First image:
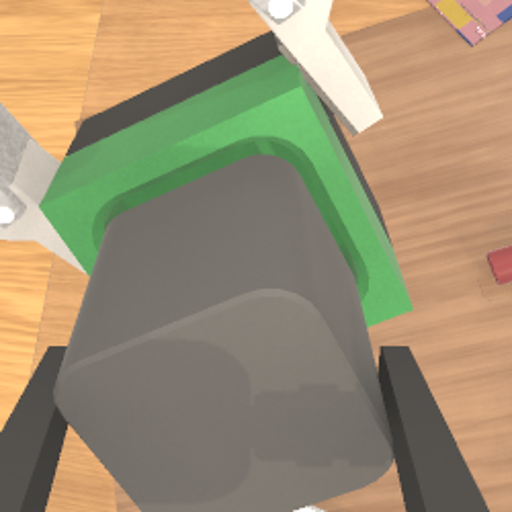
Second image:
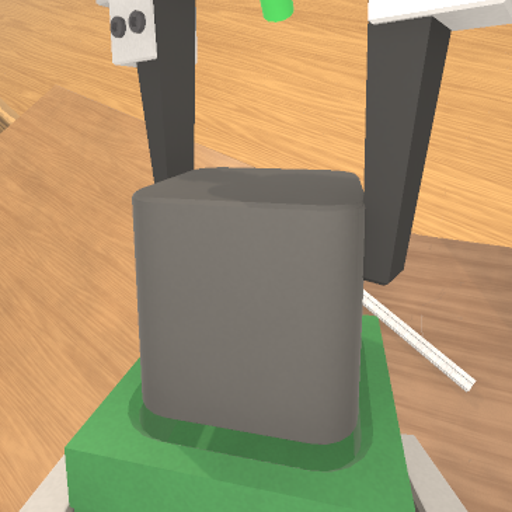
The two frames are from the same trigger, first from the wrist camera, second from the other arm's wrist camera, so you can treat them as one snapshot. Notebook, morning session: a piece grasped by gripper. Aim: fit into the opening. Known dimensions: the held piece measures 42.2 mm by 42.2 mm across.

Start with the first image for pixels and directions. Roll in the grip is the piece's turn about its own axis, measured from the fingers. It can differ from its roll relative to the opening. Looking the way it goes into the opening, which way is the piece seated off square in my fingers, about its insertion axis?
Counterclockwise
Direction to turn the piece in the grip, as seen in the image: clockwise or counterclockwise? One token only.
clockwise
